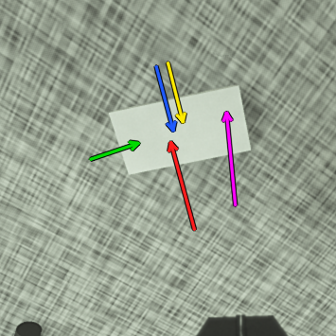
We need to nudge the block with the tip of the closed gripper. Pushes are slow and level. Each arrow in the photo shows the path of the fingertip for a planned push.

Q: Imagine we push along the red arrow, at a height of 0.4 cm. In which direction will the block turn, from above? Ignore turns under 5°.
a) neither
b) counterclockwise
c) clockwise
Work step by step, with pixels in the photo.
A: The push goes from (194, 229) to (170, 142).
In the photo, it goes mostly up.
The center of mass is at (184, 128).
The push's line passes left of the center of mass.
Pushing up, left of the center of mass, turns it clockwise.
Answer: c
